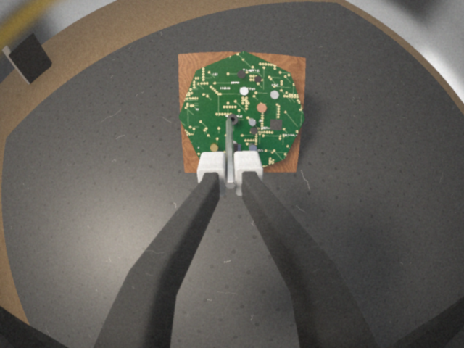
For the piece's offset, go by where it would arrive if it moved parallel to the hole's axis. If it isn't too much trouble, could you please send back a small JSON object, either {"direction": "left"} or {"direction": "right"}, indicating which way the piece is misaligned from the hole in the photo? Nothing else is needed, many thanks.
{"direction": "left"}
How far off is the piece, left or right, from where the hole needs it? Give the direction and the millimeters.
3.0 mm left
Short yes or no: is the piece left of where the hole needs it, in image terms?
Yes
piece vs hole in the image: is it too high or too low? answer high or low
high
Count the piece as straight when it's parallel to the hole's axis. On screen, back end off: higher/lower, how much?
Lower, 8.4°
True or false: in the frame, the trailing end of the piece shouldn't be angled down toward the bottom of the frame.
True
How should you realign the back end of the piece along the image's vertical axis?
Tilt it up
